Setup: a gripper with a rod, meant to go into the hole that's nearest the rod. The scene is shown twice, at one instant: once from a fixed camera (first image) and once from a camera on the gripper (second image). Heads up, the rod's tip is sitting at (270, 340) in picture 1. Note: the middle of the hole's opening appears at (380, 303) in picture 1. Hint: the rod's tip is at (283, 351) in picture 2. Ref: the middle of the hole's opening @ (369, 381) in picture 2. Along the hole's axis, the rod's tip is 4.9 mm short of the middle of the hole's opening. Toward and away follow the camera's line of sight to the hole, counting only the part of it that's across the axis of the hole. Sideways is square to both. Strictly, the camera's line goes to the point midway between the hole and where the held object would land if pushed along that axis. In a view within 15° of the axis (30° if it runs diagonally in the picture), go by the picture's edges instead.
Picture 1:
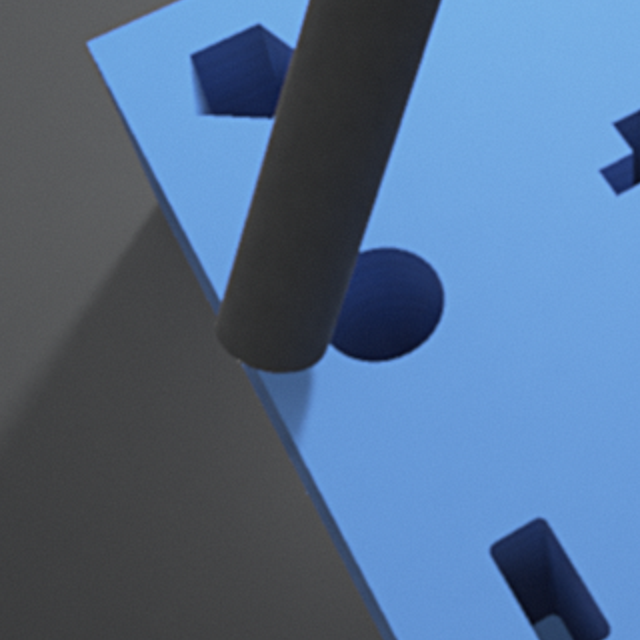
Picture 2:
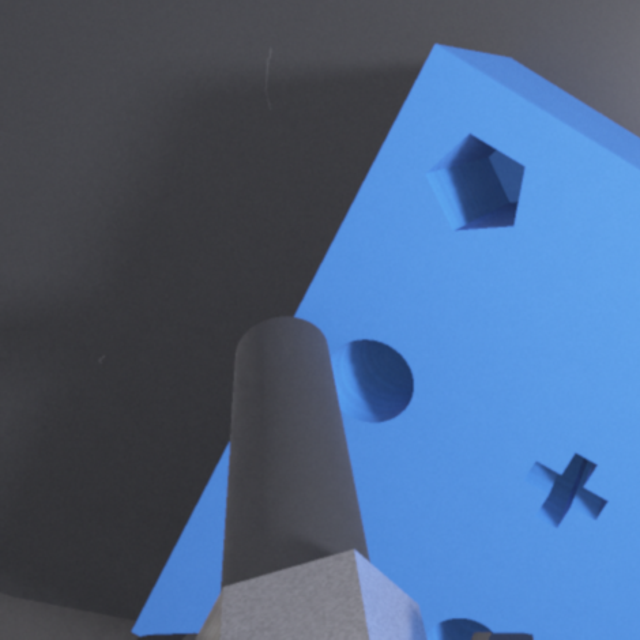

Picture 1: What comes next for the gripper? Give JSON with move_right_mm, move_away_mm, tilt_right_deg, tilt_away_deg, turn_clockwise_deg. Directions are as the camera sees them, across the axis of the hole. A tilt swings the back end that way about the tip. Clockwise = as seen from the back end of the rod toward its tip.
{"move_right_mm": 14.6, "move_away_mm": 2.4, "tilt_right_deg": -28, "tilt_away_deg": -17, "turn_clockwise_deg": 0}
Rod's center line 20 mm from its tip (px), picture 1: (309, 212)
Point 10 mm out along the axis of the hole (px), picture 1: (370, 265)
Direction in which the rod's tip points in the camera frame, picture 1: [-0.32, 0.85, 0.42]
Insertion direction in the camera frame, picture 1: [0.03, 0.61, 0.79]
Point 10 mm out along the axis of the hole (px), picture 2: (342, 403)
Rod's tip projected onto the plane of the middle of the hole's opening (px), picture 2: (299, 342)
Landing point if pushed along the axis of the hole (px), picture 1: (277, 358)
